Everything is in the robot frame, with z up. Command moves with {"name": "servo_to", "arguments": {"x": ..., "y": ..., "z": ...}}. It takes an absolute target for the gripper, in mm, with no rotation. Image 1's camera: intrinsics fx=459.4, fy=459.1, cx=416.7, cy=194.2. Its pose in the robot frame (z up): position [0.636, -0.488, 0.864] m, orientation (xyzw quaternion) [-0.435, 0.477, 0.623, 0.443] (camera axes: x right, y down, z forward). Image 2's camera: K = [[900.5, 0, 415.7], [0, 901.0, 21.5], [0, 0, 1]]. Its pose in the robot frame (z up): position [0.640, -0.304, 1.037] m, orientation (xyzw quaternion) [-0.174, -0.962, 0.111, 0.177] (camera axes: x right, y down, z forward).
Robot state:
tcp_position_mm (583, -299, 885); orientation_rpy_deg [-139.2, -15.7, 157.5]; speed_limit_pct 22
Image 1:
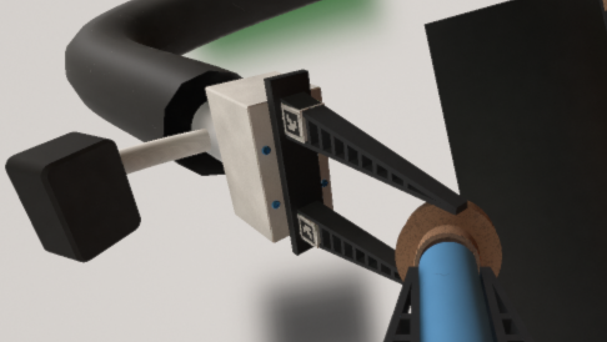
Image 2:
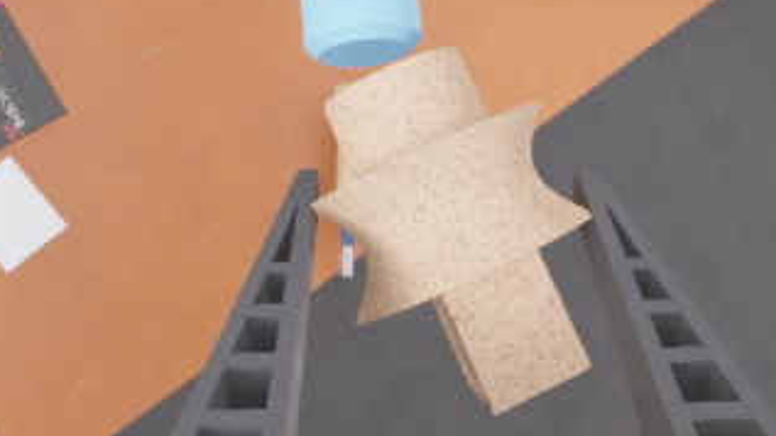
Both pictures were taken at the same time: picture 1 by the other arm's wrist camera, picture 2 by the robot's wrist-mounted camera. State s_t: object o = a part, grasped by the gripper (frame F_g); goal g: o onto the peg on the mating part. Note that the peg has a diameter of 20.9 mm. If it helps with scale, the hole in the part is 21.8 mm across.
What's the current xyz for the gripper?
(583, -299, 885)
